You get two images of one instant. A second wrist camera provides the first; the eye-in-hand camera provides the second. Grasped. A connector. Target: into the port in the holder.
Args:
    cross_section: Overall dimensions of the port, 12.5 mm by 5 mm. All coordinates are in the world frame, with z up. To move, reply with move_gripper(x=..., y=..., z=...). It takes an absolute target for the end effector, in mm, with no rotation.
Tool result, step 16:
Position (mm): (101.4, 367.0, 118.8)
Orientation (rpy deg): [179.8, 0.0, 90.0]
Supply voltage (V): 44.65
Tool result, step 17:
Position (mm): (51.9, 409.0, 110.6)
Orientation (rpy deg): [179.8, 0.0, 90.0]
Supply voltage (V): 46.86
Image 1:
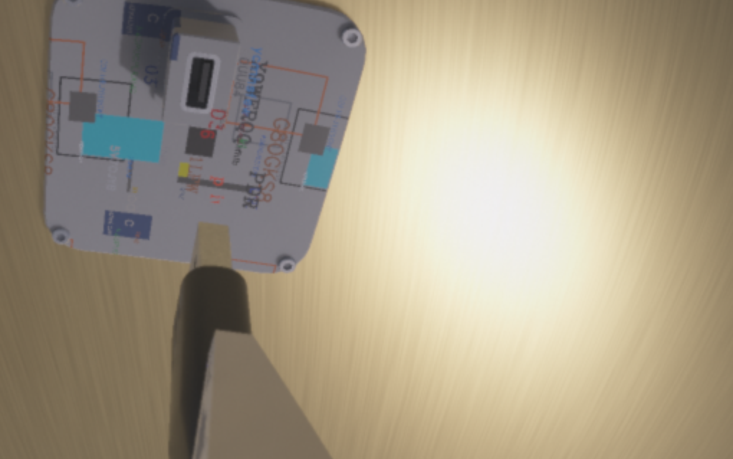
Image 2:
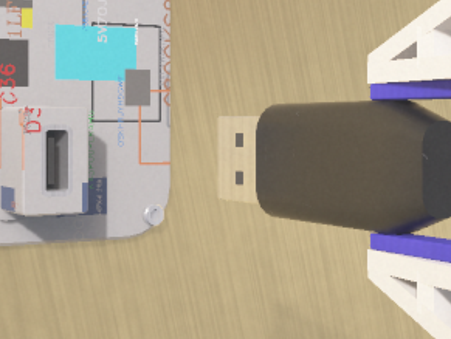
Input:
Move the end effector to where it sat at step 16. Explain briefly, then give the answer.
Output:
Now at (51.9, 409.0, 110.6)
Move by (49.5, -42.0, 8.2)
x: 51.9 + 49.5 = 101.4
y: 409.0 - 42.0 = 367.0
z: 110.6 + 8.2 = 118.8
Answer: move_gripper(x=101.4, y=367.0, z=118.8)
